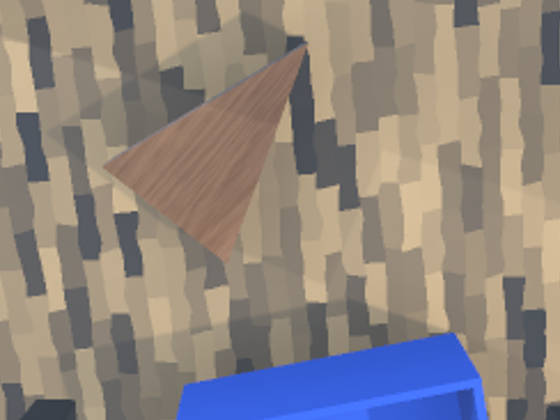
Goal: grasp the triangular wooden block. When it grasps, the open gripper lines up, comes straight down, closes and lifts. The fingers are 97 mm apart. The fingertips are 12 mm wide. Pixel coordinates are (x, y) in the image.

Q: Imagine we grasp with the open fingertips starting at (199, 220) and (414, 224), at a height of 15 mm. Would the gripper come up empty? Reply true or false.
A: true
